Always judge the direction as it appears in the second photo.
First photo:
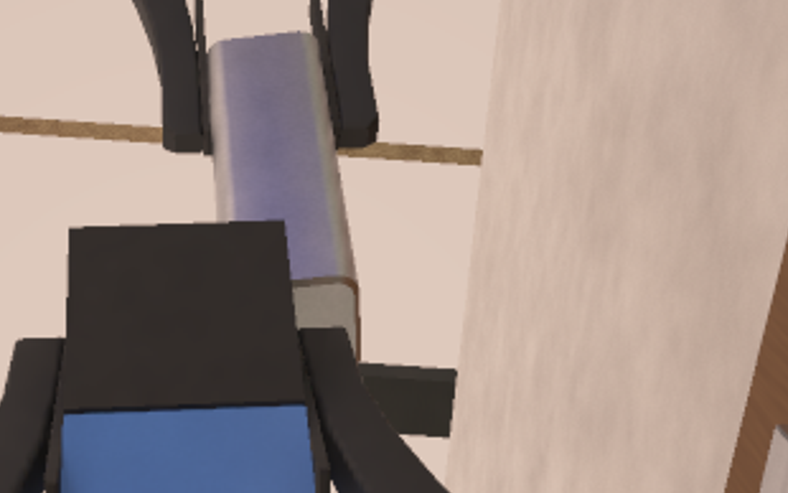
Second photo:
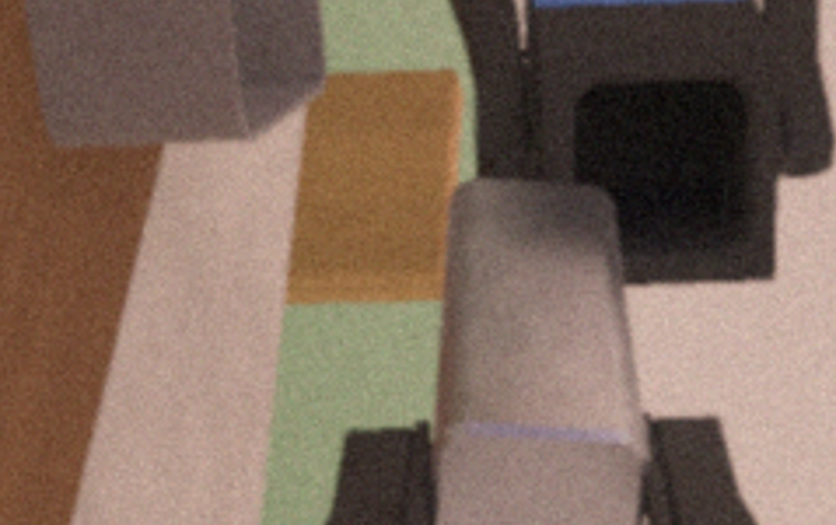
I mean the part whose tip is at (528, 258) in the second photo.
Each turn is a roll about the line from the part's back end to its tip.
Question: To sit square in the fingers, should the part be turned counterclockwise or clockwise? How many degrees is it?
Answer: 5.6 degrees counterclockwise
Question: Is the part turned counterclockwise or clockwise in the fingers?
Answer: Clockwise
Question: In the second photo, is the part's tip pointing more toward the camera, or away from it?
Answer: Away
